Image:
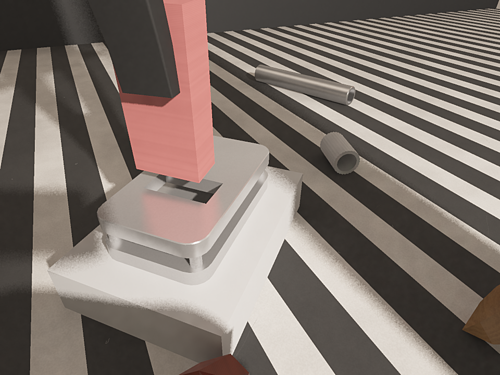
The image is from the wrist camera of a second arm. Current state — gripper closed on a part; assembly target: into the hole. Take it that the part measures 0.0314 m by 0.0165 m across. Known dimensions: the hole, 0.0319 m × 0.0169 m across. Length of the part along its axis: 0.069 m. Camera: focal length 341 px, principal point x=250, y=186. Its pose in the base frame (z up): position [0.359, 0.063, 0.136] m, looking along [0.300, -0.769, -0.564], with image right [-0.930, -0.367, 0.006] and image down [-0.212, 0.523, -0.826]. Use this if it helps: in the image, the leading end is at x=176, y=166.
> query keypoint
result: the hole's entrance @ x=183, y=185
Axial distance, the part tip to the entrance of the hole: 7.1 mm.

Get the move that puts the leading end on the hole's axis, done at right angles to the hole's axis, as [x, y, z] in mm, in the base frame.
[-5.4, 3.9, 0.0]
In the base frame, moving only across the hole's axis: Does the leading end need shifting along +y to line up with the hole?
Yes
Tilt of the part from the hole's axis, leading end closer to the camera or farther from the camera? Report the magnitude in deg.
Farther, 3 deg
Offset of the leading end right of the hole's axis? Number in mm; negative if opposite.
-2.2
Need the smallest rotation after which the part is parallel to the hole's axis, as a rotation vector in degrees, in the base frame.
[3, 1, 0]
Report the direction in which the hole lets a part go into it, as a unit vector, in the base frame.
[0.00, 0.00, -1.00]
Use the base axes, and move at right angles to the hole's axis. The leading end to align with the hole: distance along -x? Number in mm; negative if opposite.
5.4
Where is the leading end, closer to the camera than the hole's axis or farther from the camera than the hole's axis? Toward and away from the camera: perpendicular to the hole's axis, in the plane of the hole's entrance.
Farther
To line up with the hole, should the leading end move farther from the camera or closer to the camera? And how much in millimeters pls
Closer, 6.3 mm
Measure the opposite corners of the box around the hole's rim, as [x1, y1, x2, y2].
[143, 169, 223, 203]
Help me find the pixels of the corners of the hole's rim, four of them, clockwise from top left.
x=143, y=187, x=164, y=169, x=223, y=183, x=206, y=203
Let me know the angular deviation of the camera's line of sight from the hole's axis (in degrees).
56 deg
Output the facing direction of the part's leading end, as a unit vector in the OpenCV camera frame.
[-0.01, 0.80, 0.60]
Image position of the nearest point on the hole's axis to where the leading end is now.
x=182, y=172
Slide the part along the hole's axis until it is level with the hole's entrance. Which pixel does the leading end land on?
x=177, y=178
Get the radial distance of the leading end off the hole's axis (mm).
6.7 mm
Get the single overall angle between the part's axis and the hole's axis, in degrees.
3 deg
